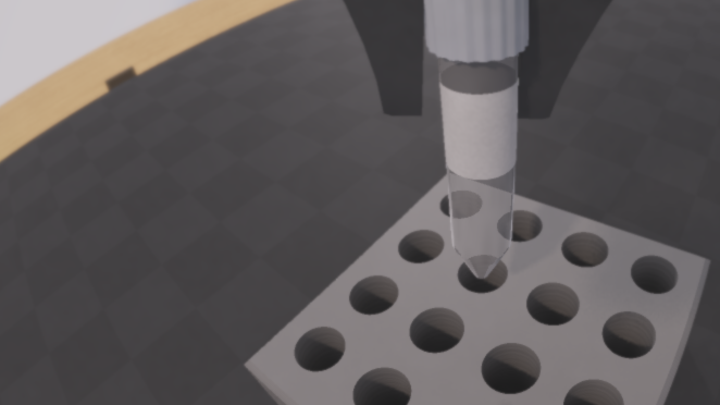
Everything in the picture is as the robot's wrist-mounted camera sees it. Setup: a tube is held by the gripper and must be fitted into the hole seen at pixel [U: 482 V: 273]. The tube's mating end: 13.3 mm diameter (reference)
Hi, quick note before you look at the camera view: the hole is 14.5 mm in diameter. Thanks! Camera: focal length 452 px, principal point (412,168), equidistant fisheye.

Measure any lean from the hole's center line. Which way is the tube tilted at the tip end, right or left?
Left
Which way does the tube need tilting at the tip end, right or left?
Right
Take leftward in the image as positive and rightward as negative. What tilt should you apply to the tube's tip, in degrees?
-3°
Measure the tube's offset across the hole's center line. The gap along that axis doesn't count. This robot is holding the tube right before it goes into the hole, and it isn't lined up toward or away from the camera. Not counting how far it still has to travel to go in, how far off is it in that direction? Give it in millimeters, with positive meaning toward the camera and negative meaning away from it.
+13.1 mm
